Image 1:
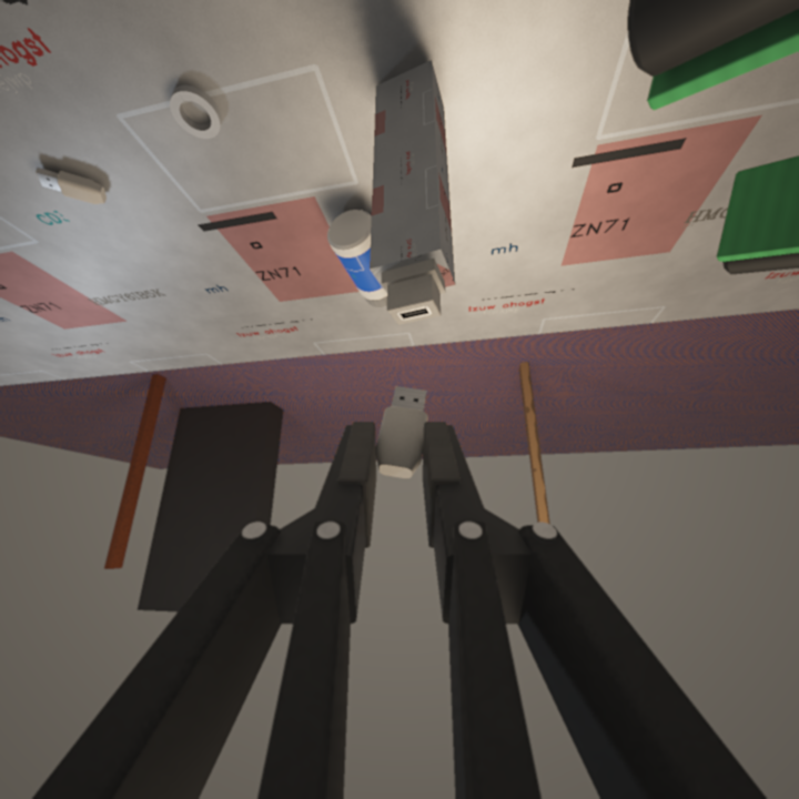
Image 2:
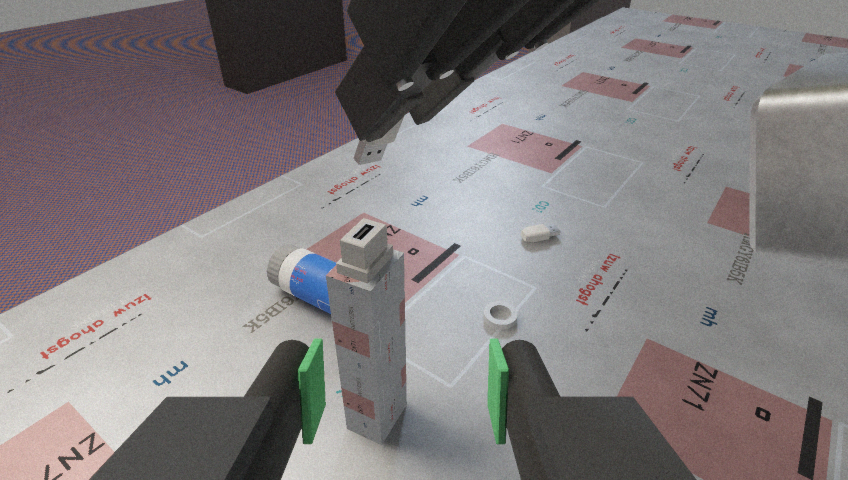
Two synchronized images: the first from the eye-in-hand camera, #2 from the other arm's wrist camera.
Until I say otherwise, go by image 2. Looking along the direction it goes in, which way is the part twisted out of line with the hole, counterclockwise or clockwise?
It's twisted 22° clockwise out of line.
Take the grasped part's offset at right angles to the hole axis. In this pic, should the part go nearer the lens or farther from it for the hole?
Farther
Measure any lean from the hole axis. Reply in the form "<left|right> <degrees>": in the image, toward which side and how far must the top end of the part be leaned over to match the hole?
left 19
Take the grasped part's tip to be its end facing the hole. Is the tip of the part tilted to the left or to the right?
The tip is tilted to the left.
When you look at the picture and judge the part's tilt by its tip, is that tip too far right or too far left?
The tip is too far left.
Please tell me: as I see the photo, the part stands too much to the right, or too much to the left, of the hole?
Too much to the right
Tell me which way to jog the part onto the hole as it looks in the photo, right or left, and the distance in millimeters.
Left, 3.8 millimeters
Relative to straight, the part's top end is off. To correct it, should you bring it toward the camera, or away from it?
away
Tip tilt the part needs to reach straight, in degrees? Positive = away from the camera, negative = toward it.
-11°
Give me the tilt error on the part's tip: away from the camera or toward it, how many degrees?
Away from the camera, 11°
